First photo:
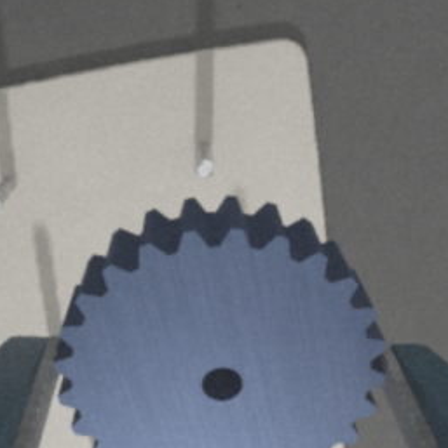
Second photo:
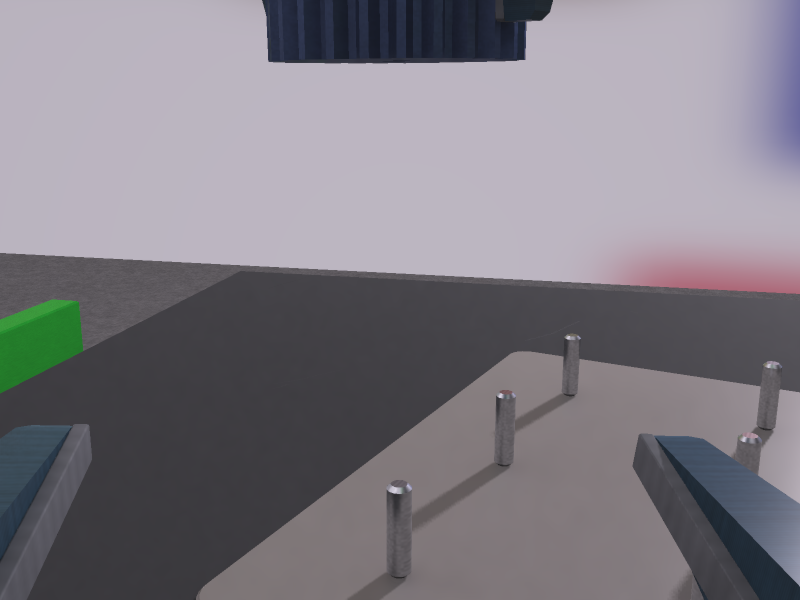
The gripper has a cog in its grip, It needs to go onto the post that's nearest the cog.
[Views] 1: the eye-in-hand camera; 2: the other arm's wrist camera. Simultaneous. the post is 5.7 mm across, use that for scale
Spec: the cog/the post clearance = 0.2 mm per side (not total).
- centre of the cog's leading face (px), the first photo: [218, 338]
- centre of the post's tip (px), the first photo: [204, 170]
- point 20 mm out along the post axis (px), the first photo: [205, 193]
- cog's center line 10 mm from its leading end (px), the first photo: [221, 372]
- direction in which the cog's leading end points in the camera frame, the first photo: [-0.07, -0.38, 0.92]
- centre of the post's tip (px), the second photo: [399, 483]
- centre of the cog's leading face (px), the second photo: [397, 61]
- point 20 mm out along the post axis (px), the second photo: [399, 398]
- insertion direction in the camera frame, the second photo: [0.00, 0.97, 0.24]
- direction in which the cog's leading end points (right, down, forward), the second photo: [0.01, 0.97, 0.25]
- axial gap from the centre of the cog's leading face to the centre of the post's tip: 90.2 mm
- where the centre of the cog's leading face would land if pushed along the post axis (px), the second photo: [396, 483]
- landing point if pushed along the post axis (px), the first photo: [206, 169]

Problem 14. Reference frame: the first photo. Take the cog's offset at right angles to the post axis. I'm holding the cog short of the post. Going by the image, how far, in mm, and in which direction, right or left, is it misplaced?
0.7 mm, right

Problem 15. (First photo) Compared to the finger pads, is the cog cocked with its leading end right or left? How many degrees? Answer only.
0°

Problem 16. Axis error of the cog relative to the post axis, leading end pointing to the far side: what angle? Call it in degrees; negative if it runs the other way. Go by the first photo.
+1

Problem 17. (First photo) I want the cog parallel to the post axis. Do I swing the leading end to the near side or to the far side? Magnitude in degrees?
near side, 1°

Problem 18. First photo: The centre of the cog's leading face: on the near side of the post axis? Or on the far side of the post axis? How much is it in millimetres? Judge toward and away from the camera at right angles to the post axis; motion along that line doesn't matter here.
near side, 0.1 mm

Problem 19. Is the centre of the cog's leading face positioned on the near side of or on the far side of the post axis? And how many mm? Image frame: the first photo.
near side, 0.1 mm

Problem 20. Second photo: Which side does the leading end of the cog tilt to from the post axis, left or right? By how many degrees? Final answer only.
right, 1°

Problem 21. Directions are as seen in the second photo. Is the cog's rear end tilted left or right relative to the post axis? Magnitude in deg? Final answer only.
left, 1°
